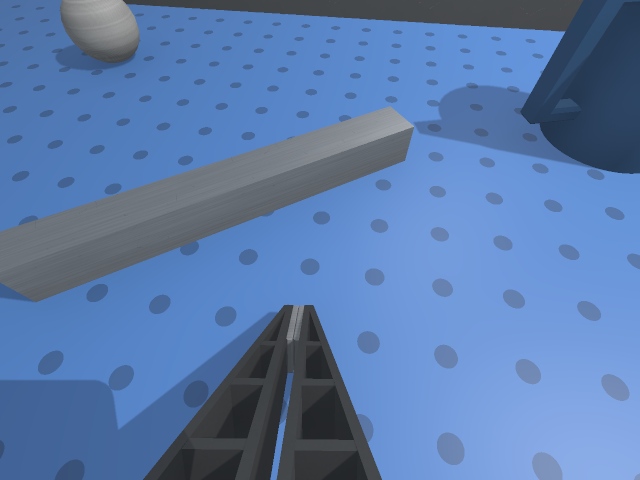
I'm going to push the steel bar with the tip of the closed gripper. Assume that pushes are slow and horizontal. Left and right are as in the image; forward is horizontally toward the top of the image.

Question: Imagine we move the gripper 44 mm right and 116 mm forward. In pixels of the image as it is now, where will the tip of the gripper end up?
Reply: (376, 141)

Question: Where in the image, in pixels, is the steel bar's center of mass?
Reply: (238, 190)

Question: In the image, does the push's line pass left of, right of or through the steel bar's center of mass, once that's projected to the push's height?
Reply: Right of it

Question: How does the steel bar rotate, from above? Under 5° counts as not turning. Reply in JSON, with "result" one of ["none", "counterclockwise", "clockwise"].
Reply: {"result": "counterclockwise"}

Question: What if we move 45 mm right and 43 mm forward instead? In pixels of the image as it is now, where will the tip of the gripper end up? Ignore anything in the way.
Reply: (395, 234)
